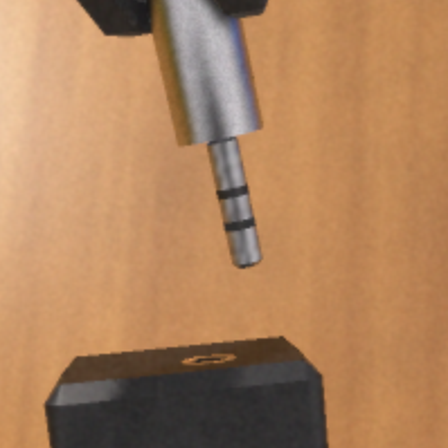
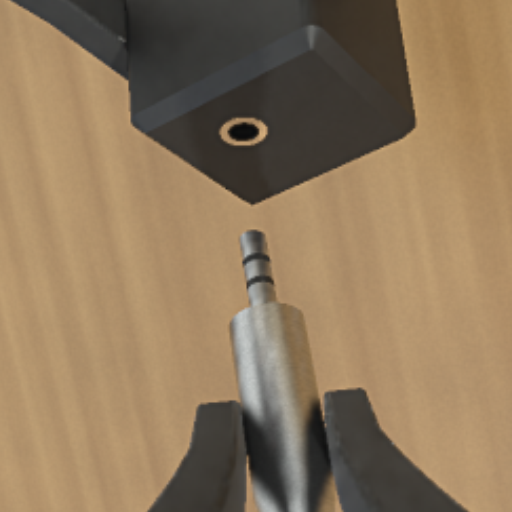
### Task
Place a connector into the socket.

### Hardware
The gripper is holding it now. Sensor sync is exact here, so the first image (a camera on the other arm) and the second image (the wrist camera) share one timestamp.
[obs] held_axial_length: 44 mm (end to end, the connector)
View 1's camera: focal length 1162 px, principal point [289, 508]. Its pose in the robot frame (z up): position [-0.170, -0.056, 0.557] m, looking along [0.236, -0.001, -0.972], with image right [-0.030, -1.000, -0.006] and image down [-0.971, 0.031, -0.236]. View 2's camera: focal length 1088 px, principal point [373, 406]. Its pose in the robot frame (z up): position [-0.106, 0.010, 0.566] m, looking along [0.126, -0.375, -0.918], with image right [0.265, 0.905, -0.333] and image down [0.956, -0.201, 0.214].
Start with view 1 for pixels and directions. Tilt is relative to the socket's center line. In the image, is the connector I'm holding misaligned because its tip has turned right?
Yes

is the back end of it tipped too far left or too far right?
left

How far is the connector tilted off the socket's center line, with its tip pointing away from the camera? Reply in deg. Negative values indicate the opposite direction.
5

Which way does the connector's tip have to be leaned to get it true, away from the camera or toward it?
Toward

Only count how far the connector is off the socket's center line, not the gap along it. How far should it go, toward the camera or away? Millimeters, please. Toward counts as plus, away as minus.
+8 mm

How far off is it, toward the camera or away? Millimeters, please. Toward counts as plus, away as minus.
-8 mm

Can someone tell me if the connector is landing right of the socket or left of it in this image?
It's landing right of it.
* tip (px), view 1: [248, 265]
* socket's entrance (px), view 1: [208, 359]
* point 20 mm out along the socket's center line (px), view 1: [188, 164]
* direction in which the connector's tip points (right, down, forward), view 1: [0.20, 0.91, 0.35]
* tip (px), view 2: [252, 235]
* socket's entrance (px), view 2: [243, 131]
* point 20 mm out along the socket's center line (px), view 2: [257, 274]
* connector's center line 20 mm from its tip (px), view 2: [273, 366]
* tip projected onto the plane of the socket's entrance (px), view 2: [246, 177]
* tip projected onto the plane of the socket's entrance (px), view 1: [256, 345]
